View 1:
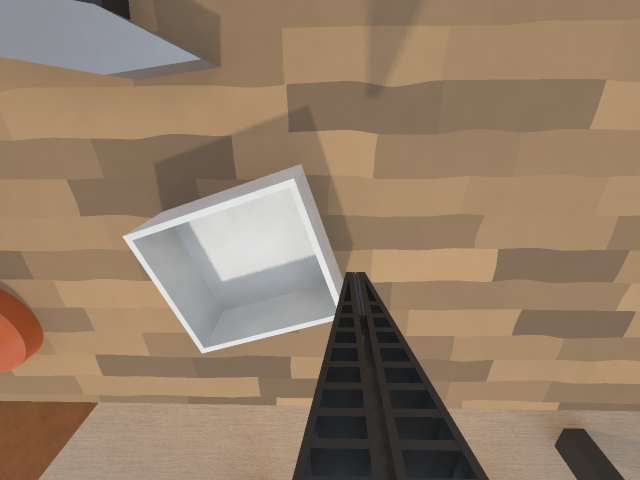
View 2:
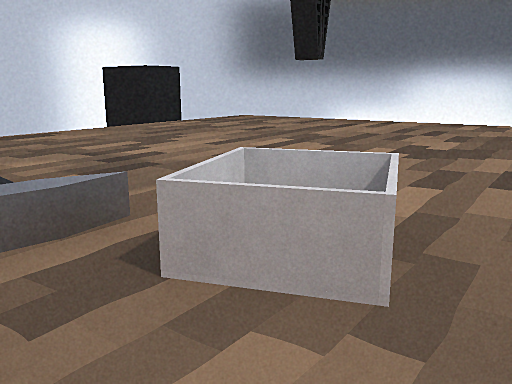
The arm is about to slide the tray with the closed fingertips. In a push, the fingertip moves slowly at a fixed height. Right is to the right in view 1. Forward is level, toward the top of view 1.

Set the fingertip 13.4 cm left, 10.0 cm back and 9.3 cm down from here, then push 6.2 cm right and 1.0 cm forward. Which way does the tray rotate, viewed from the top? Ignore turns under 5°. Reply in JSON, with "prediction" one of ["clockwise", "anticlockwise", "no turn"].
{"prediction": "anticlockwise"}
